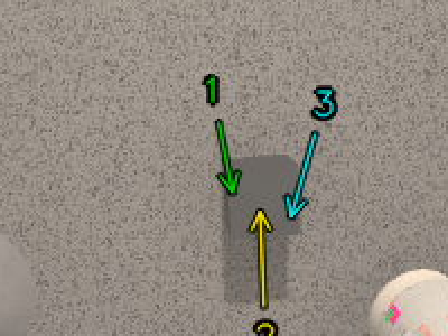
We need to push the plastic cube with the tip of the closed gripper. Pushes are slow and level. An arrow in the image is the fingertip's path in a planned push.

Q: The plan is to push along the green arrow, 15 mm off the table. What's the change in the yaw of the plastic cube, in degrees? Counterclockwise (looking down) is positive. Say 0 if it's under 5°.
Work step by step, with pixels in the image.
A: The push goes from [218, 122] to [232, 192].
In the image, it goes mostly down.
The center of mass is at [260, 195].
The push's line passes left of the center of mass.
Pushing down, left of the center of mass, turns it counterclockwise.
Answer: 21
